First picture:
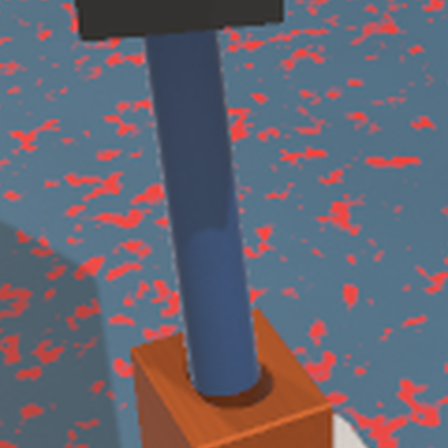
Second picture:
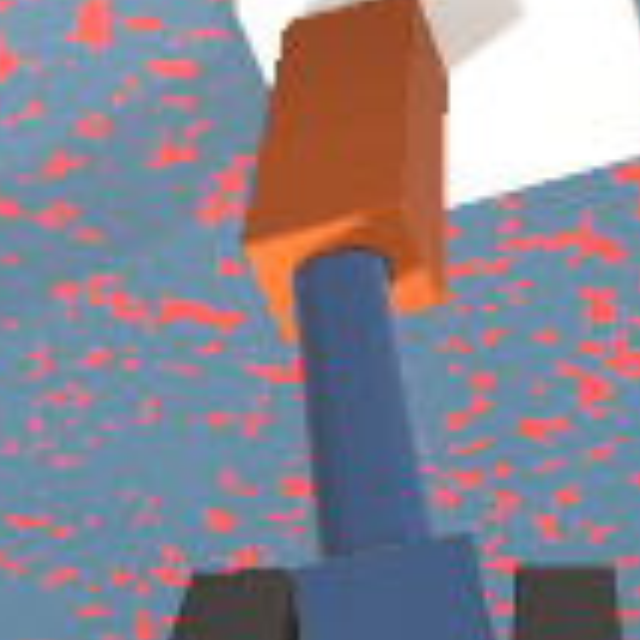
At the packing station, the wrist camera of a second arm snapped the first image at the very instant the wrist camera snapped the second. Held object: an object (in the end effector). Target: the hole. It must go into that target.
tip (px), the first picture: x=223, y=369
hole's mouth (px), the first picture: x=228, y=374
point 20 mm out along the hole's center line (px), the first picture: x=218, y=228
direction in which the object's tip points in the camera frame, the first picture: [0.09, 0.86, 0.50]
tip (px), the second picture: x=338, y=280
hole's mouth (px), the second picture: x=342, y=277
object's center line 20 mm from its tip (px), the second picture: x=356, y=405
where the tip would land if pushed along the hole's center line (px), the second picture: x=339, y=273
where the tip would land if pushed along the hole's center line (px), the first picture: x=224, y=377
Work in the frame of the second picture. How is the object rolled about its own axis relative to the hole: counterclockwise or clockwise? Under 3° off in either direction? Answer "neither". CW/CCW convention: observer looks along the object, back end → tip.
clockwise
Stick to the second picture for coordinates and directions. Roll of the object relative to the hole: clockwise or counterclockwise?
clockwise
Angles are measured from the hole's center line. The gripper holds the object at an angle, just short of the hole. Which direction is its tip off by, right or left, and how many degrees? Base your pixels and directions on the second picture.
Left, 9.4 degrees
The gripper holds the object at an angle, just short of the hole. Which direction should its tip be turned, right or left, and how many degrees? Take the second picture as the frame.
Right, 9.4 degrees
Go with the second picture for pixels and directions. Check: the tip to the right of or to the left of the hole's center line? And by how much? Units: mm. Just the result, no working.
0 mm
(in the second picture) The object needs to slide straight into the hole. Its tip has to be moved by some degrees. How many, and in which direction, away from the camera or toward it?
3.3 degrees, toward the camera.
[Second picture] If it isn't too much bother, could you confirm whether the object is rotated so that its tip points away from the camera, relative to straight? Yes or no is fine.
Yes
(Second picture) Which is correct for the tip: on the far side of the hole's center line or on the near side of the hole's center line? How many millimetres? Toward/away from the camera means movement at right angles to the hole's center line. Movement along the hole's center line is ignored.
1 mm to the near side
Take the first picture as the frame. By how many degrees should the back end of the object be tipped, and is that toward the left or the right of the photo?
2.9°, toward the right.
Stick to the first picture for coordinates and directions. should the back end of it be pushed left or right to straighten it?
right
